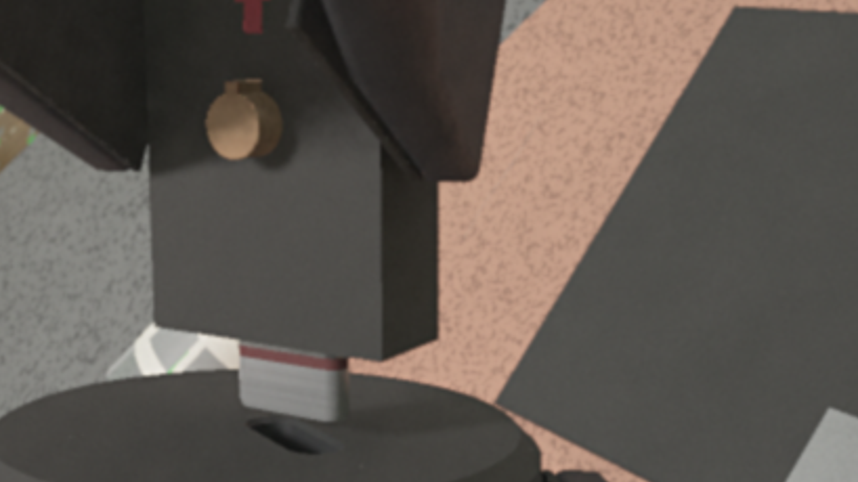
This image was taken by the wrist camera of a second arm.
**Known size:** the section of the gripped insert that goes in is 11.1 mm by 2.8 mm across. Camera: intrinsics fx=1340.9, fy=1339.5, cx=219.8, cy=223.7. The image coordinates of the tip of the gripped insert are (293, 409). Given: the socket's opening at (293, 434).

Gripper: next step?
Tilt the gripped insert's rear end 3° away from the viewer, pivoting on its leading end. Turn it 30° clockwise, as seen from its rear end. Then push it straight in.
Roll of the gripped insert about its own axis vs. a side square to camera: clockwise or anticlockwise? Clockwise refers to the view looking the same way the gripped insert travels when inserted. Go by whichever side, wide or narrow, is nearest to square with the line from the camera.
Clockwise
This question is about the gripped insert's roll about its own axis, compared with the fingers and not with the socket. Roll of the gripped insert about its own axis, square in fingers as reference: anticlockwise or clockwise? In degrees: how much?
10° clockwise
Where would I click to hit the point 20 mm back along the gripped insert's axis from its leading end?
(289, 185)
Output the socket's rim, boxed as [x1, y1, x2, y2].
[250, 417, 339, 452]
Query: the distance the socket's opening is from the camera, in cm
12.0 cm
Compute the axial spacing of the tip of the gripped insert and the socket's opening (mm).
2.2
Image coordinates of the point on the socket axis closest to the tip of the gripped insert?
(293, 410)
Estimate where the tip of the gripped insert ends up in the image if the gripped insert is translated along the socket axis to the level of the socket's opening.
(294, 433)
